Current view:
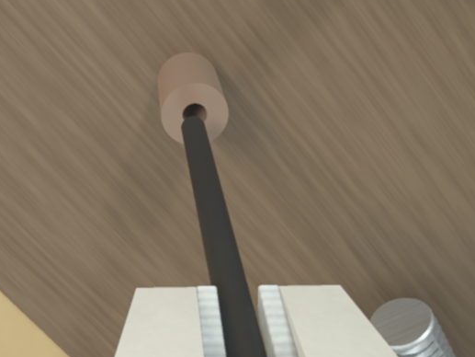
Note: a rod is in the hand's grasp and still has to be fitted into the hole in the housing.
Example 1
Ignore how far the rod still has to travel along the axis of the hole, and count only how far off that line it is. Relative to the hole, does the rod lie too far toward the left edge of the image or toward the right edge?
It lies too far toward the left edge.

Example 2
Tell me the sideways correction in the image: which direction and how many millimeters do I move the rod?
Right, 0.8 mm
